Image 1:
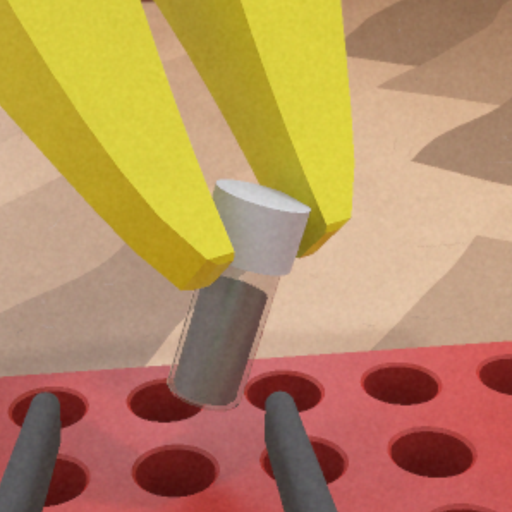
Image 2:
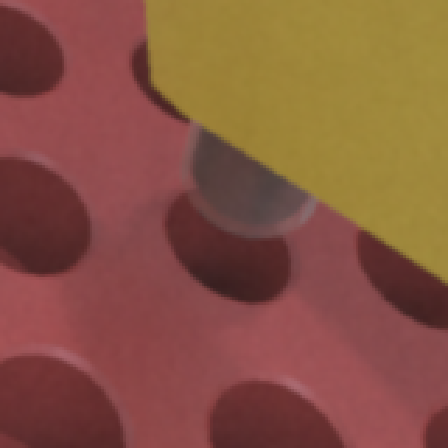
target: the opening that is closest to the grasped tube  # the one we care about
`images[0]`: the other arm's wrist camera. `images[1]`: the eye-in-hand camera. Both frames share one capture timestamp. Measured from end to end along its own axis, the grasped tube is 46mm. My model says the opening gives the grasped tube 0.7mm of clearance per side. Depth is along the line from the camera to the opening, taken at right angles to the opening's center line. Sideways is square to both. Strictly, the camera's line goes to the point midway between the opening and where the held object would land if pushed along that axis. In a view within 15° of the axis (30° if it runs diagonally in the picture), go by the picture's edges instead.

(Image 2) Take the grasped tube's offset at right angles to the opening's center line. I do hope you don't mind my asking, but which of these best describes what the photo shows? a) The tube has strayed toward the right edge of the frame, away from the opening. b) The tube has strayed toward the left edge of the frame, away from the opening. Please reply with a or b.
b
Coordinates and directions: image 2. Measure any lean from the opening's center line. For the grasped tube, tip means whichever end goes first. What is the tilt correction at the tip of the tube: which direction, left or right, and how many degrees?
Left, 8°
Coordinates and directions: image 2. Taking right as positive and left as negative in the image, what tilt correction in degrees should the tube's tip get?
-8°
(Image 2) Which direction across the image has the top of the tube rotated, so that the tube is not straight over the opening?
Left
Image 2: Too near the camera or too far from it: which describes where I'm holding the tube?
Too near the camera.
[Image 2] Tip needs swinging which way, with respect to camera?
Toward the camera.
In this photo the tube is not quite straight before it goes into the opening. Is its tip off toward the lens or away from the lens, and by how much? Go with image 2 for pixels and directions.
Away from the lens, 19°
